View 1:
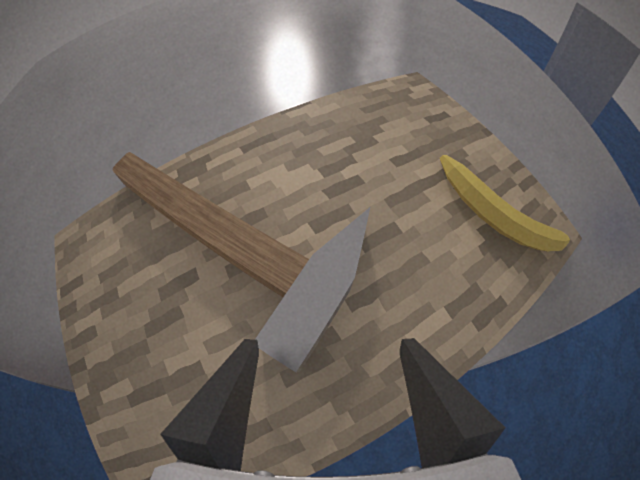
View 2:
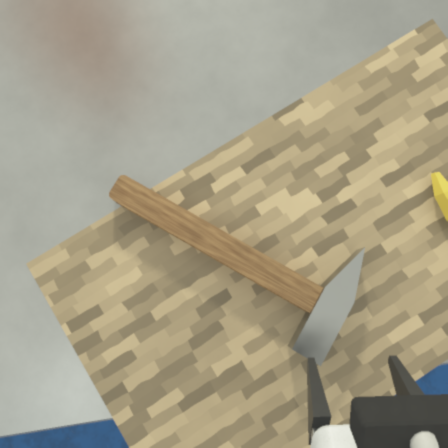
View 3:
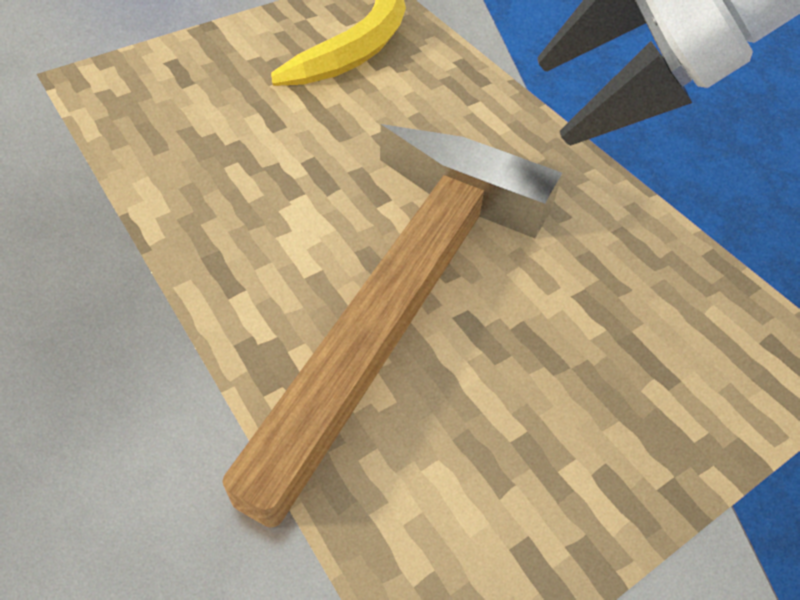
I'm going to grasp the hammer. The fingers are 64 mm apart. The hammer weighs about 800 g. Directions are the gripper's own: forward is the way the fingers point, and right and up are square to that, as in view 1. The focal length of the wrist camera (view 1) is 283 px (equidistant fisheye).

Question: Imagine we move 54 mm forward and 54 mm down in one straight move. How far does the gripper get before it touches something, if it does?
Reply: About 39 mm
